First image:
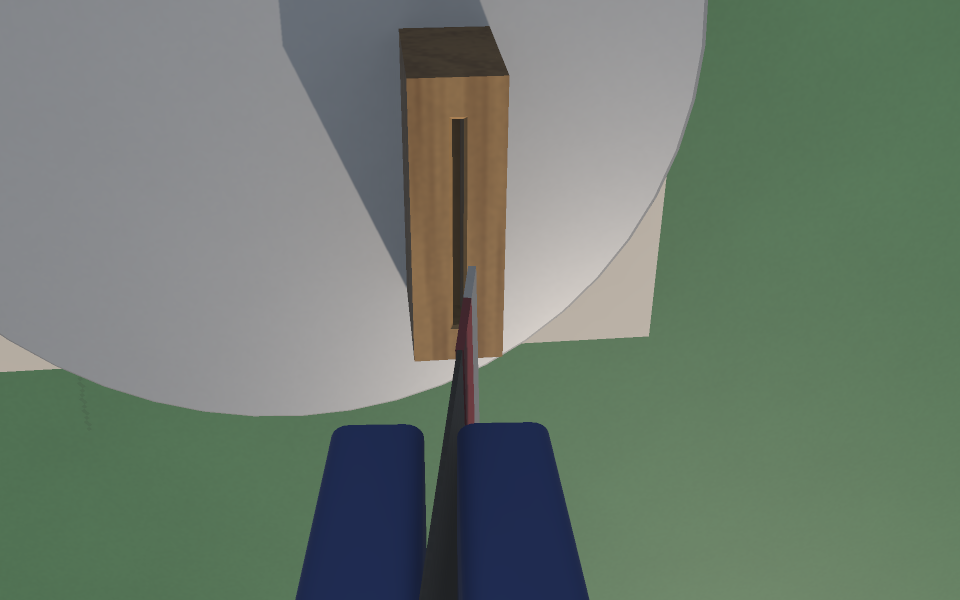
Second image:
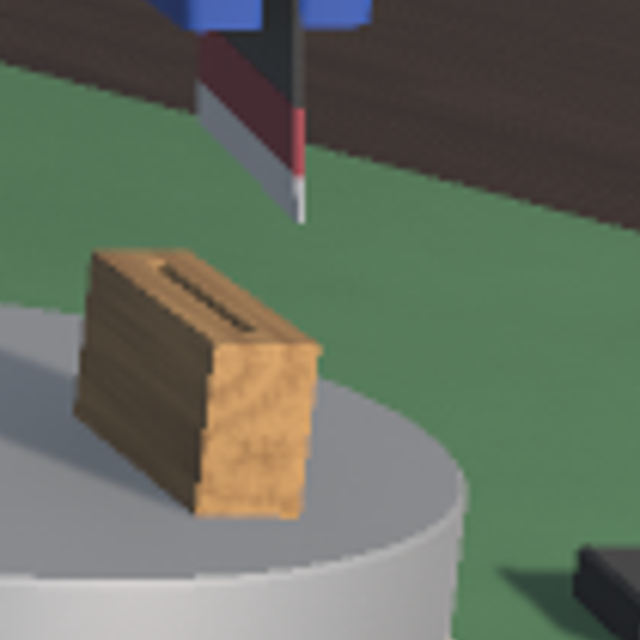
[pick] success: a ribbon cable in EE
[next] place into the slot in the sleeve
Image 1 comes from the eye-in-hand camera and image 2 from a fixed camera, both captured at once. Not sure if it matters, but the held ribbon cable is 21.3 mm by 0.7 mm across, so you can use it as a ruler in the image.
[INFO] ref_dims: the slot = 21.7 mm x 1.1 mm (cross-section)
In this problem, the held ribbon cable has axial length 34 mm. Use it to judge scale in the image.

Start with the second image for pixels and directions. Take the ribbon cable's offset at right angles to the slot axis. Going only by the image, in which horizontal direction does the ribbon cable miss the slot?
Rightward

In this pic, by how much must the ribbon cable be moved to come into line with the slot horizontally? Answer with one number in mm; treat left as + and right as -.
+3 mm

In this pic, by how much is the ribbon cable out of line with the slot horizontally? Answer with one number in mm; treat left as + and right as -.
-3 mm

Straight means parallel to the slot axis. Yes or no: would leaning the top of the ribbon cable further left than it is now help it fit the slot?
no

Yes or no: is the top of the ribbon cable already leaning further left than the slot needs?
yes

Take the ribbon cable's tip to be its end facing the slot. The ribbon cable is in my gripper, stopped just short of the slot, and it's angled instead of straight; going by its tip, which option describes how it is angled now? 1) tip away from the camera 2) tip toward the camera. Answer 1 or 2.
1

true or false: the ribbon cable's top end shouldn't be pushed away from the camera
false

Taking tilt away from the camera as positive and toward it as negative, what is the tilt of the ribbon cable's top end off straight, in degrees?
-13°

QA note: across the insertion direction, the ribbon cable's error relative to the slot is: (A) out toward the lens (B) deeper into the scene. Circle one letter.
A

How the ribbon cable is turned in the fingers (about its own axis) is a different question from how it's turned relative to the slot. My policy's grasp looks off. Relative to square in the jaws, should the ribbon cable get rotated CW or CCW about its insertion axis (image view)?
CW
